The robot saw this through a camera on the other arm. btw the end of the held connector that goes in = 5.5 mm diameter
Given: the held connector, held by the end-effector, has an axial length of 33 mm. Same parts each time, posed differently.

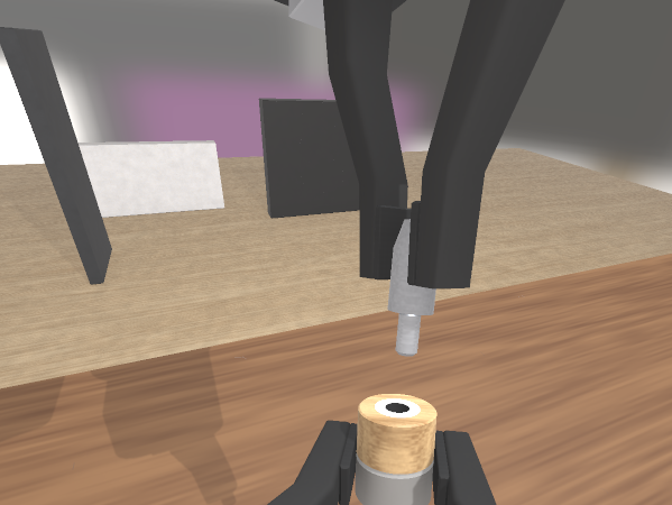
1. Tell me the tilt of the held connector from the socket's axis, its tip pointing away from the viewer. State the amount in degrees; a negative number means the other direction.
-2
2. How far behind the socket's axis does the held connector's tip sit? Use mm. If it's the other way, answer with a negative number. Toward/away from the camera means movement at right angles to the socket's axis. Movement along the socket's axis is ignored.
0.6
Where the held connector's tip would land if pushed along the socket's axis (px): [402, 407]
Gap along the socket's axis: 14.0 mm

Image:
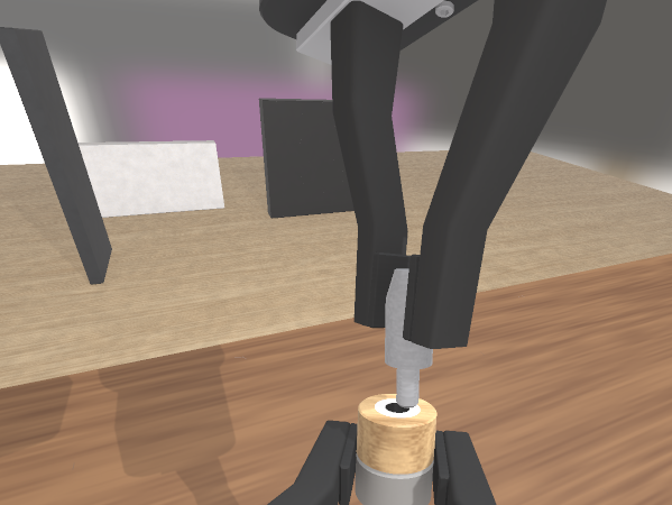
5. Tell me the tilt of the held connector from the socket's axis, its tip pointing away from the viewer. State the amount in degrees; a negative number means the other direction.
1
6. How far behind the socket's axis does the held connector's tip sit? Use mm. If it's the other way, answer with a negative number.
-3.3
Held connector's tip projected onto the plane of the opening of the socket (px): [406, 414]
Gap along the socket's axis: 2.4 mm

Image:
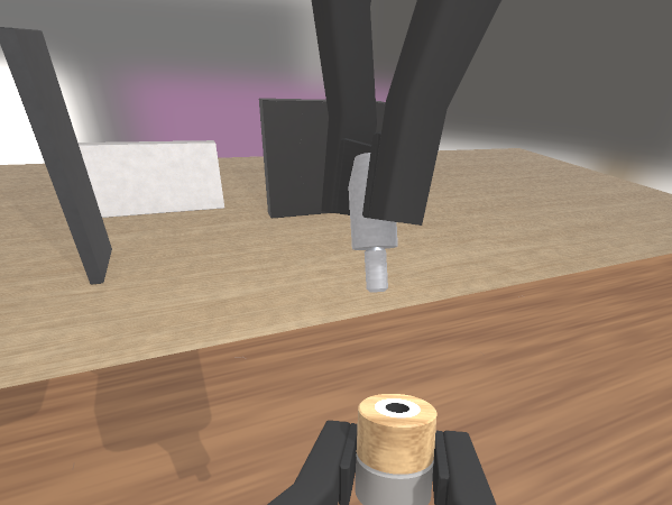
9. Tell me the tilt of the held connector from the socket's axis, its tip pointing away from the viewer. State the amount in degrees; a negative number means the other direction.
-4
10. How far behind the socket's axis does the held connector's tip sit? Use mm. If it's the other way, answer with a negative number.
1.9
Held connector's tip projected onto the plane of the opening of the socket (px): [372, 403]
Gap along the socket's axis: 29.5 mm

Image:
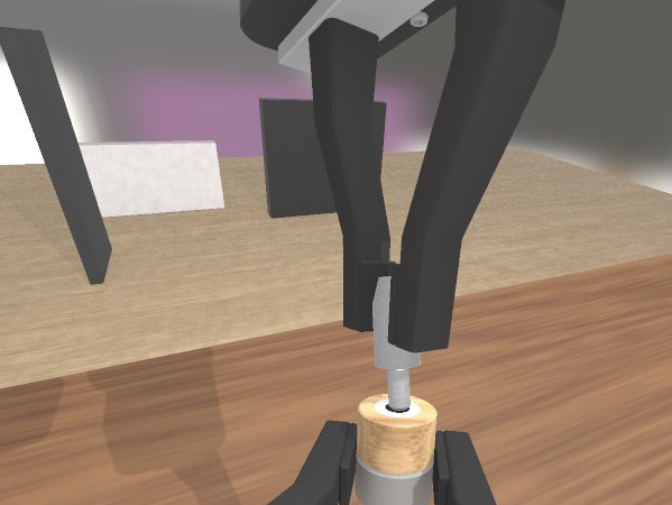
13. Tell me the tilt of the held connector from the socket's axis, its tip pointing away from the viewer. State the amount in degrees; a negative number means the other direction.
-7
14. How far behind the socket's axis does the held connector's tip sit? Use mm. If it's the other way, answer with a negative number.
-1.3
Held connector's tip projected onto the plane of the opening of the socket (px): [399, 410]
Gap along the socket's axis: 0.5 mm

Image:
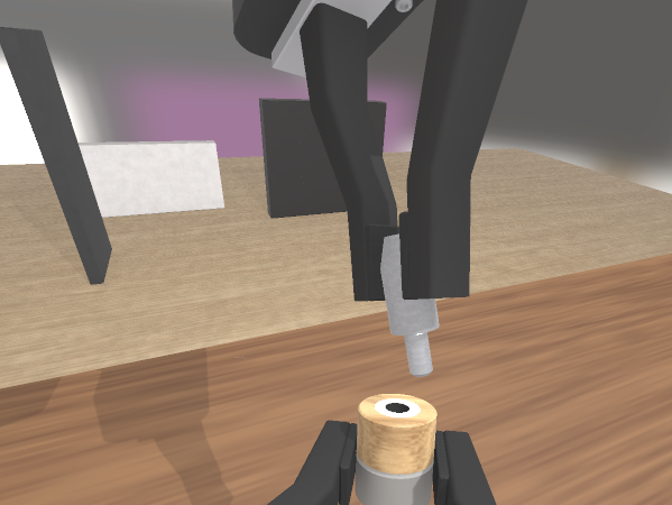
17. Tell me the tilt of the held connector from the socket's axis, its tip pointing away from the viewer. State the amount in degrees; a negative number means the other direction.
-1
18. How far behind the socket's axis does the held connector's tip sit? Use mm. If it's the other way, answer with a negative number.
-5.1
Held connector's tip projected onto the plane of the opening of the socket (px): [419, 418]
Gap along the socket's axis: 11.0 mm
